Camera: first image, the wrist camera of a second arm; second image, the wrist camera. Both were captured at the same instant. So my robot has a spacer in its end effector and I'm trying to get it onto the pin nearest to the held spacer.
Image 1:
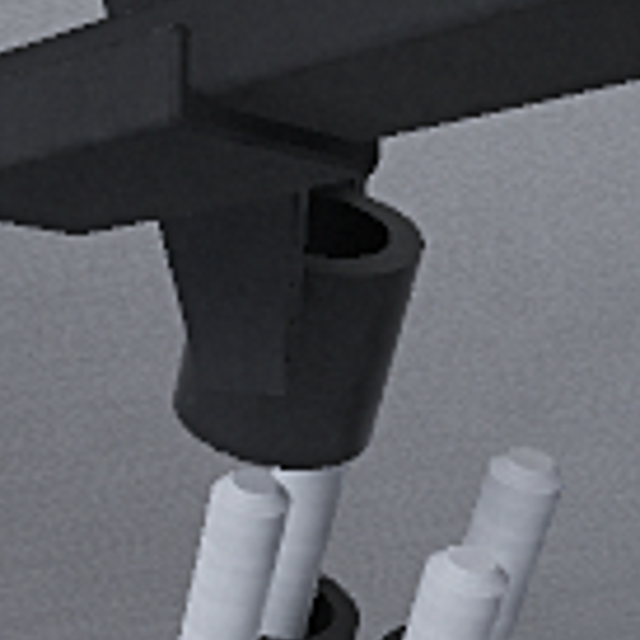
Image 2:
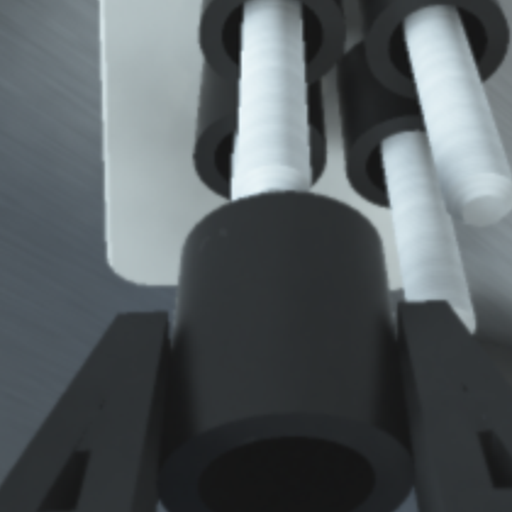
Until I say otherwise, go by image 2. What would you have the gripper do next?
It's lined up and straight, so push it straight on.
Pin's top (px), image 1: [255, 481]
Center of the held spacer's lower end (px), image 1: [271, 418]
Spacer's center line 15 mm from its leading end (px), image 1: [304, 279]
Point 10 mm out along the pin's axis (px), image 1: [275, 393]
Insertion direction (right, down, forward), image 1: [-0.10, 0.79, 0.61]
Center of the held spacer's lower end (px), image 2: [283, 259]
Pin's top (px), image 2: [273, 204]
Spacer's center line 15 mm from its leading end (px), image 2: [285, 413]
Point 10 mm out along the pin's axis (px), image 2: [274, 287]
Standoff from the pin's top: 6.9 mm
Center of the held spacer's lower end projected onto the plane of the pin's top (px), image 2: [282, 203]
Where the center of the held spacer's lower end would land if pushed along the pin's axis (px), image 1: [257, 477]
